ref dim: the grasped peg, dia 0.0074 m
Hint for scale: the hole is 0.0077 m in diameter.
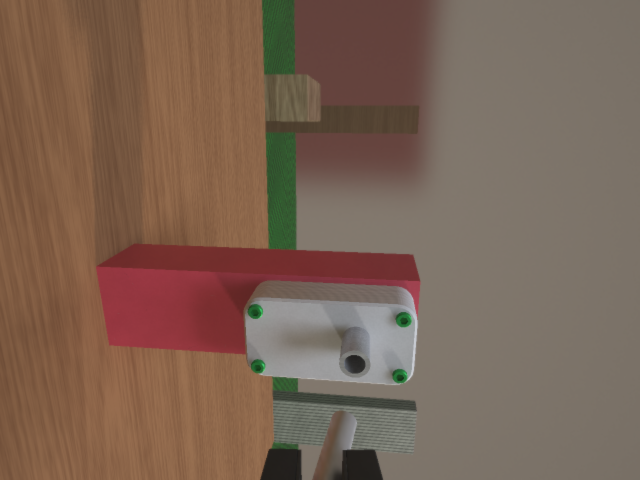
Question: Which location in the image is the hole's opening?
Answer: [354, 364]

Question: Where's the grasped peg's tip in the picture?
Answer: [344, 418]

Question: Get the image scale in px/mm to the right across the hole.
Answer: 2.8

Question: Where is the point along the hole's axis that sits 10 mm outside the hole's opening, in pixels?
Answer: [353, 381]

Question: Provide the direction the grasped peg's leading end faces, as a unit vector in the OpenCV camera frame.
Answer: [0.26, -0.39, 0.88]

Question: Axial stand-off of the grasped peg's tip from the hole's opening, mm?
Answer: 28.8 mm

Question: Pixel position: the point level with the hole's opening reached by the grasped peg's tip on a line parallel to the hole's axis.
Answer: [349, 361]

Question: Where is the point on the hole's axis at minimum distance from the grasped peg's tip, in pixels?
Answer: [350, 421]

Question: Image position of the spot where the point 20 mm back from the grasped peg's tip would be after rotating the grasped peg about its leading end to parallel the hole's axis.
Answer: [340, 474]

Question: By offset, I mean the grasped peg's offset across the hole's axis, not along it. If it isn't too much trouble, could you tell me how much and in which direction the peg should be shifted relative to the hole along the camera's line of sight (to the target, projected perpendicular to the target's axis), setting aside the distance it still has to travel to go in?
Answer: 1.0 mm away from the camera

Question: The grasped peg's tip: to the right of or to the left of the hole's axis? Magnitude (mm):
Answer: left, 1.8 mm

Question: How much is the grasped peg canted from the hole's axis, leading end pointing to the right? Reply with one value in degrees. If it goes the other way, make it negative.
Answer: 8

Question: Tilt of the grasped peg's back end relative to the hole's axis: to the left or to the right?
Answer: left

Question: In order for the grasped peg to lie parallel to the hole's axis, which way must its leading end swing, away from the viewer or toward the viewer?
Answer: away
